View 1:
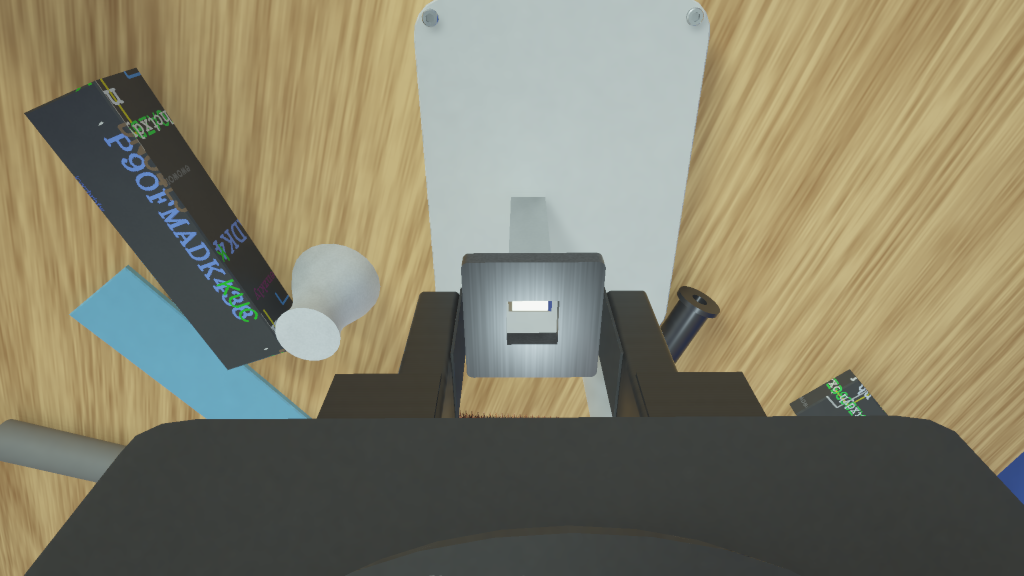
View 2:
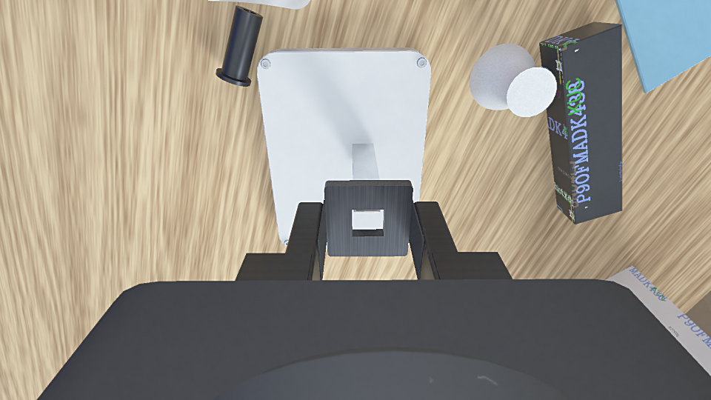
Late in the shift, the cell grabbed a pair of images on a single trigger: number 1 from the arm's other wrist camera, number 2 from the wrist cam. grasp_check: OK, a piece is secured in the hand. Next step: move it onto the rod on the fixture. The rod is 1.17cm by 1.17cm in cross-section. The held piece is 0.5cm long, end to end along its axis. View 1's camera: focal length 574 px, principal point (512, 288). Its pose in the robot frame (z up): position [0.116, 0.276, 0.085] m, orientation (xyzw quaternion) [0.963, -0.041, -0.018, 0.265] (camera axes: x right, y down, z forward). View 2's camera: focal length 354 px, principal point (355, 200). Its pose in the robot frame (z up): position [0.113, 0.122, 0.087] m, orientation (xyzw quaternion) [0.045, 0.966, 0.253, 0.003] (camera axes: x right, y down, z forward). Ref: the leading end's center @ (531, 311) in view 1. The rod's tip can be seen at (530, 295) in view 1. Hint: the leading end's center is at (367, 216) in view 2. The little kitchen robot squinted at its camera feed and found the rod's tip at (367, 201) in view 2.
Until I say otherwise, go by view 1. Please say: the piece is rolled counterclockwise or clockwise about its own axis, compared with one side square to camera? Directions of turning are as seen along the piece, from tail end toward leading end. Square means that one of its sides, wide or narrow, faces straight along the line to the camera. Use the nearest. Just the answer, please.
Clockwise
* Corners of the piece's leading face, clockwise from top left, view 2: (324, 179), (411, 179), (405, 248), (328, 249)
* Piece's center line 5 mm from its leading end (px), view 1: (532, 323)
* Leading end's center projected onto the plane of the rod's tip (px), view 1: (531, 291)
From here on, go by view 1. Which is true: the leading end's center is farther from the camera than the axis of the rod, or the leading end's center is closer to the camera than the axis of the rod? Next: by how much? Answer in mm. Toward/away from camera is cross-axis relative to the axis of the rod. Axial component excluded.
1 mm closer
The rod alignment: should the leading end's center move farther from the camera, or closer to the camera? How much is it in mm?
1 mm farther
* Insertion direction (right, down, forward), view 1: [0.01, -0.51, 0.86]
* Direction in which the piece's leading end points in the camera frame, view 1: [0.00, -0.50, 0.87]
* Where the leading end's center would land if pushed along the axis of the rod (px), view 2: (366, 204)
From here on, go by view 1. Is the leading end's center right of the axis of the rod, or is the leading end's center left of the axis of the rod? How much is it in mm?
0 mm
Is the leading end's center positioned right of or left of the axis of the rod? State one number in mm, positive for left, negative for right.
0
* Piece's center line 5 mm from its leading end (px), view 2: (368, 223)
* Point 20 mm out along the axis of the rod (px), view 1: (531, 340)
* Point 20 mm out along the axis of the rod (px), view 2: (369, 227)
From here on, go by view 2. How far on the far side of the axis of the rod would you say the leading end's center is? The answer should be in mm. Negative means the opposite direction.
1
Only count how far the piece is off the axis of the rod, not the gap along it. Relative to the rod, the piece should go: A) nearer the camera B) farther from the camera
A
